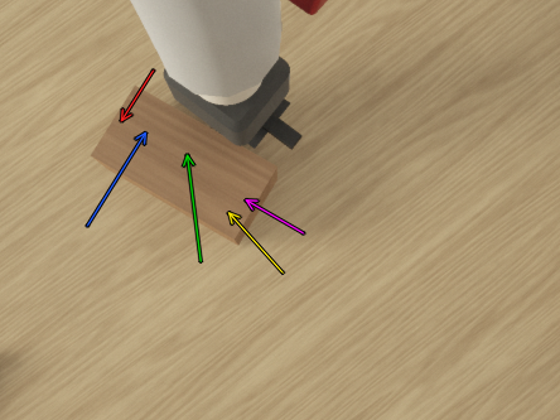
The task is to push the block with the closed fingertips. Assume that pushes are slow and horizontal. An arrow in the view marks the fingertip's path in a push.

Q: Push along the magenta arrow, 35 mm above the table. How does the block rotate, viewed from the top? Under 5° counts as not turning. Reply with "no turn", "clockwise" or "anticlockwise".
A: no turn
